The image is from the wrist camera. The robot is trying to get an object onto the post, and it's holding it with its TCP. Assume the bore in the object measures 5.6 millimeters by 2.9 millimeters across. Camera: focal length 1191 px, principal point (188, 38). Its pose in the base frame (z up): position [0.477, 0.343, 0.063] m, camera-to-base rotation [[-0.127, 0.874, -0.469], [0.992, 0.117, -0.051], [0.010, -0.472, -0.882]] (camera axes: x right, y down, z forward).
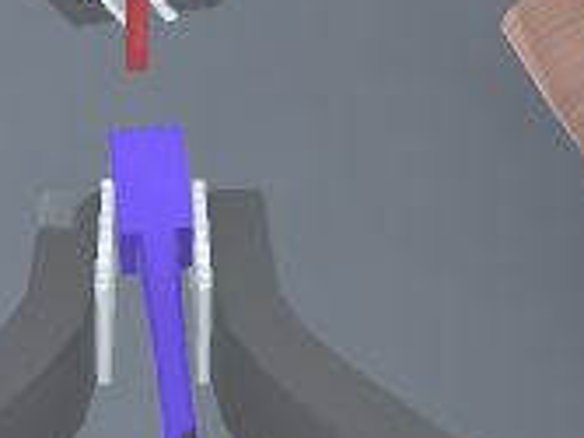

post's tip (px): (136, 60)
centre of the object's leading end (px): (145, 150)
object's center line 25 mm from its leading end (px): (174, 391)
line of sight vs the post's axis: 61 deg
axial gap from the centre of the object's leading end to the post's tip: 9.5 mm
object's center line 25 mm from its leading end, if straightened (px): (143, 397)
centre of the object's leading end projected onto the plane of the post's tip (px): (145, 69)
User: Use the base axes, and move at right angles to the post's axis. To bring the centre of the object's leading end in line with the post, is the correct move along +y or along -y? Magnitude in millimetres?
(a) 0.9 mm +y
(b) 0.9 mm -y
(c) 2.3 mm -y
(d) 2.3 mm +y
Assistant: b
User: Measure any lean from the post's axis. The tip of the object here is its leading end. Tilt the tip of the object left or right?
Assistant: Right
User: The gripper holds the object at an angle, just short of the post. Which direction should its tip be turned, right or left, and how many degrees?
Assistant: Right, 6 degrees
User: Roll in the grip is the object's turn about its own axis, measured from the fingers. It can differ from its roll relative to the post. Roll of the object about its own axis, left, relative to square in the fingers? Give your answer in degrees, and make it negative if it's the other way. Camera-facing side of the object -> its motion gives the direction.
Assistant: 0
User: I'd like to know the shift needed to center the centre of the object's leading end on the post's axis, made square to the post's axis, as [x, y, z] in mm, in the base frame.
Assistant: [0.0, -0.9, 1.9]
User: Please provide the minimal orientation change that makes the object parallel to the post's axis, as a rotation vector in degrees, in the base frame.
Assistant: [0, 3, -6]
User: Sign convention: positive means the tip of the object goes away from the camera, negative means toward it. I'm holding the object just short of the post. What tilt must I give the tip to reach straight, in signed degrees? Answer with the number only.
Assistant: -3
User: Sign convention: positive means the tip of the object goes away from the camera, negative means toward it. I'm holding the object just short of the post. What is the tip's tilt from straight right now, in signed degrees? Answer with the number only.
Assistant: 3
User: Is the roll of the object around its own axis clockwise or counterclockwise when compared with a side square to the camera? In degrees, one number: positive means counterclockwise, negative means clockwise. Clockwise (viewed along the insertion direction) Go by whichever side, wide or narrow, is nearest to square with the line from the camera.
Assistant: -3
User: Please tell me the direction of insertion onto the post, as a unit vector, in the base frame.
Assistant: [-0.99, -0.14, -0.04]
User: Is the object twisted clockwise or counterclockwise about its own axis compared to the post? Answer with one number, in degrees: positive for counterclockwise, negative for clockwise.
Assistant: +2
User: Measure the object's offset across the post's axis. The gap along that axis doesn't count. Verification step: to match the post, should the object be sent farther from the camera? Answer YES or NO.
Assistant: NO
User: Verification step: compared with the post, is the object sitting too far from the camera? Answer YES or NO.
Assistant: YES
